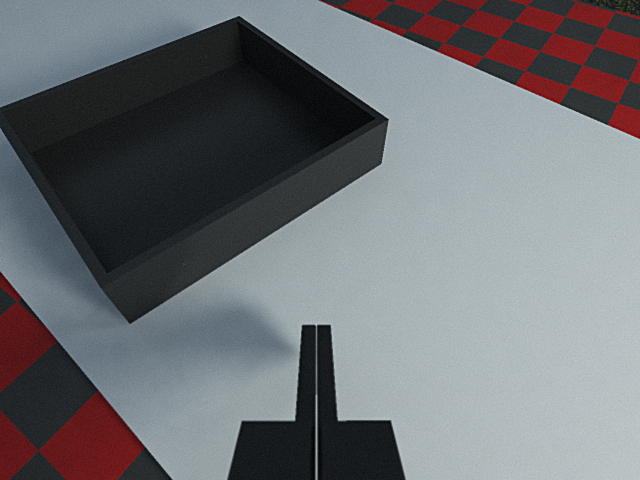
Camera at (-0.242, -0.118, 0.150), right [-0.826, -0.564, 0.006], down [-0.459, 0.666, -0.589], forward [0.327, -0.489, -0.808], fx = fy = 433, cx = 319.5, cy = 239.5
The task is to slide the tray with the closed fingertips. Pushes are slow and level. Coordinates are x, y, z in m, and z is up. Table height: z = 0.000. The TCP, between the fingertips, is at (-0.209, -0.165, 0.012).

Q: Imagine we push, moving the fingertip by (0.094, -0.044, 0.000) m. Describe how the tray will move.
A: It slides along with almost no turn.

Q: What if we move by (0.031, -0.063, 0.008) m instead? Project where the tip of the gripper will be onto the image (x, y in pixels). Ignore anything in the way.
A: (341, 177)
